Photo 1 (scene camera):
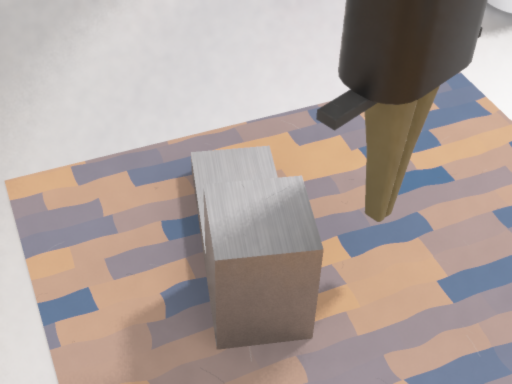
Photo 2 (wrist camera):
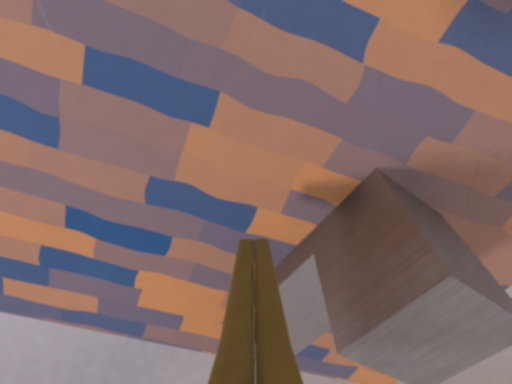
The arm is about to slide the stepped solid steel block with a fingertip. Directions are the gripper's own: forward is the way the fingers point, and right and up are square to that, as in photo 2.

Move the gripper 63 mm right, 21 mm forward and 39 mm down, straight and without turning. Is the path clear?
No.

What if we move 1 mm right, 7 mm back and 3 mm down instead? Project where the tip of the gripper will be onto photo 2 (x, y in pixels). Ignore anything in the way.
(256, 264)

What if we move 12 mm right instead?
(285, 246)
